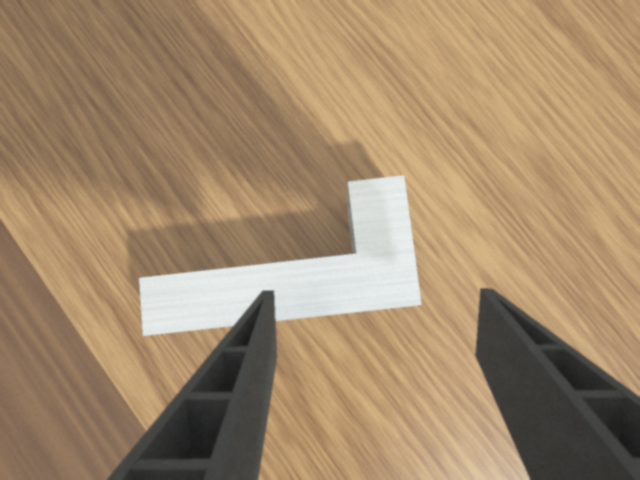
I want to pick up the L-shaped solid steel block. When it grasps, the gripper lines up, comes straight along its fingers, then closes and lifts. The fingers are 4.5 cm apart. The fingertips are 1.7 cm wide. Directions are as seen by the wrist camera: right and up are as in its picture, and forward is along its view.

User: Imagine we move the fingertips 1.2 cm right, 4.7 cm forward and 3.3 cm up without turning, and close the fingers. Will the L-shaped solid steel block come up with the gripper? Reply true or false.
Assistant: true
